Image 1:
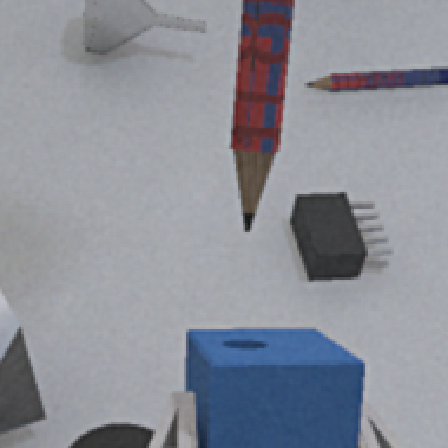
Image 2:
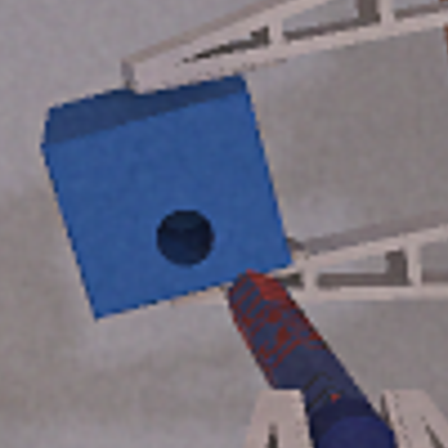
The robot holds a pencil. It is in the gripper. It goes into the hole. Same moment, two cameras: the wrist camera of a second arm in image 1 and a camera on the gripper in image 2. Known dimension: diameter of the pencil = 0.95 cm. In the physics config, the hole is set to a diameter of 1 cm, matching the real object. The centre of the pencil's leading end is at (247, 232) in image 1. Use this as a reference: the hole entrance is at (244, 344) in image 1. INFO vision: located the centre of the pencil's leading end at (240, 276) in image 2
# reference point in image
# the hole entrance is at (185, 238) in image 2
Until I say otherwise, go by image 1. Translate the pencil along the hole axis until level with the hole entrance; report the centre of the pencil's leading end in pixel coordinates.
(242, 352)

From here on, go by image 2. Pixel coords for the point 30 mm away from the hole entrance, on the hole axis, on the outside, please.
(191, 289)

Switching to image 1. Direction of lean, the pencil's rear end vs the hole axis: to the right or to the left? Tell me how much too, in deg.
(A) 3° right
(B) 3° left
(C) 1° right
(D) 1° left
A

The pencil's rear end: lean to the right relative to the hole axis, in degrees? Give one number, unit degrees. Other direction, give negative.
3

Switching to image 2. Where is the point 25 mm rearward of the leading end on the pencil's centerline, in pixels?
(265, 315)

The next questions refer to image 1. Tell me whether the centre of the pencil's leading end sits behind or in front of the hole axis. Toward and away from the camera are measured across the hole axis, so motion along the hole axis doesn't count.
in front

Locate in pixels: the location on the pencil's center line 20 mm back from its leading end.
(257, 121)

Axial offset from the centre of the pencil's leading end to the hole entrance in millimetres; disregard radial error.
24 mm

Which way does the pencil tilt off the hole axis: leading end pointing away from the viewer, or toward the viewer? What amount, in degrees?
away, 5°

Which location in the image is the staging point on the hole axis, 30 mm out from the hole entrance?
(250, 195)

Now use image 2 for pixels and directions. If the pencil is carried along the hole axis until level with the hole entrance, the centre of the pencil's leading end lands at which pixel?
(231, 237)

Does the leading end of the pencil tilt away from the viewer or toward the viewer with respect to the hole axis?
away

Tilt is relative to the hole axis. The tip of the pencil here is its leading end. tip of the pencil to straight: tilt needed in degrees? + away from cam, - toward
-3°
